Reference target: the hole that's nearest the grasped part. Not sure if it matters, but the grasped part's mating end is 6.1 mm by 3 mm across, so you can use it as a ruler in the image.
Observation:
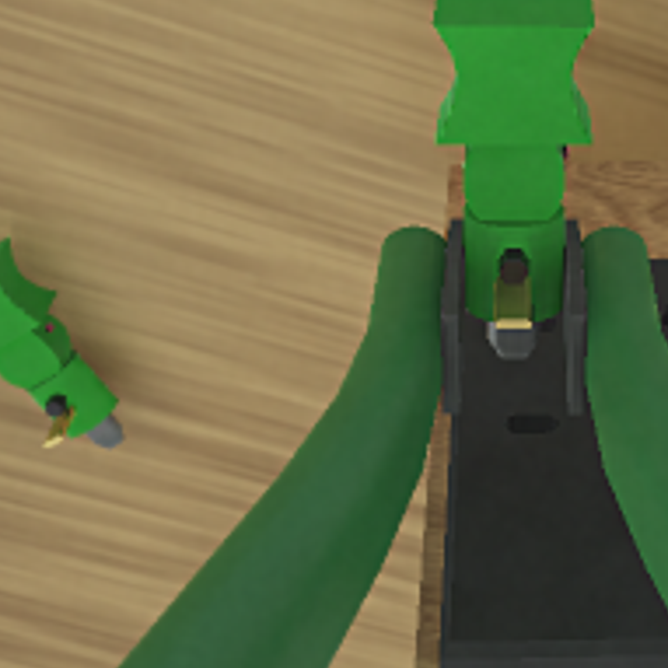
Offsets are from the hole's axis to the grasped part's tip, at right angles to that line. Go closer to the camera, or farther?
Closer.
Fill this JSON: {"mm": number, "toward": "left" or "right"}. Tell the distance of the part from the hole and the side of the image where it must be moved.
{"mm": 2, "toward": "right"}
